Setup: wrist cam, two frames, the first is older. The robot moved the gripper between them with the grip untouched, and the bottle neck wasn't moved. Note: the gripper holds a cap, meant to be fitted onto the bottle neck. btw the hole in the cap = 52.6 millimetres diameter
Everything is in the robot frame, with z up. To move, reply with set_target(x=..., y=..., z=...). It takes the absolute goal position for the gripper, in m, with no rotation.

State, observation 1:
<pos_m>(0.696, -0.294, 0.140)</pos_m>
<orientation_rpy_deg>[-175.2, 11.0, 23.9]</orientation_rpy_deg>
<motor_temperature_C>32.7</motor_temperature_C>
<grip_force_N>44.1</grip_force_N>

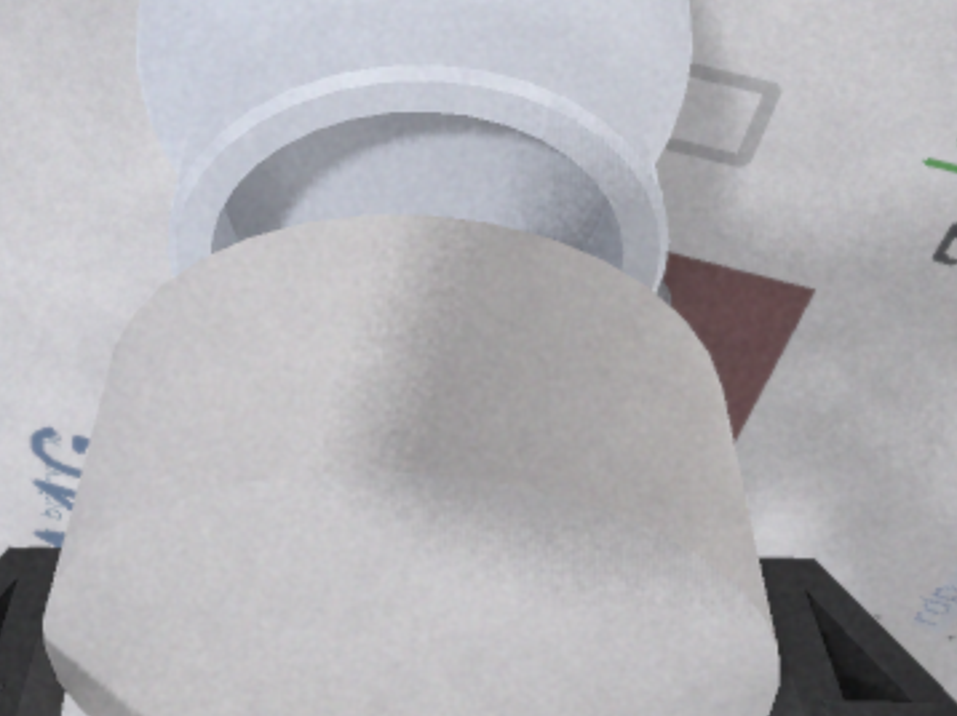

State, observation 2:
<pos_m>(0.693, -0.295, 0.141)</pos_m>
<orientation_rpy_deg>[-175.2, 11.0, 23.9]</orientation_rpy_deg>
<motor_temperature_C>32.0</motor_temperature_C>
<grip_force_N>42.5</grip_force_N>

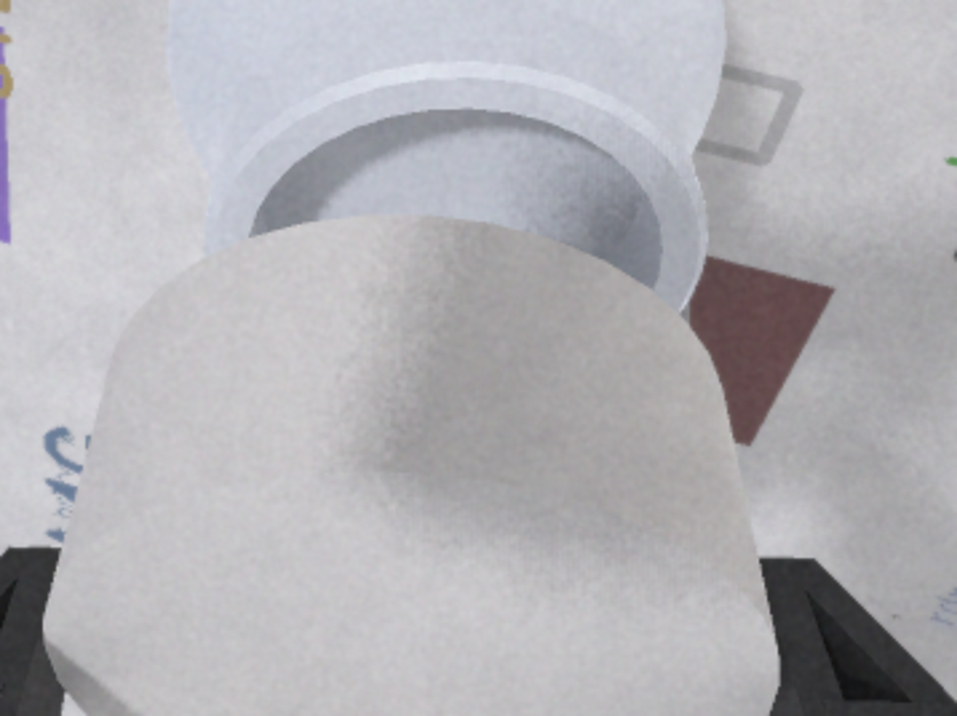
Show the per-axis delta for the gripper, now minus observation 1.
(-0.003, -0.001, 0.001)
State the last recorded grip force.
42.5 N
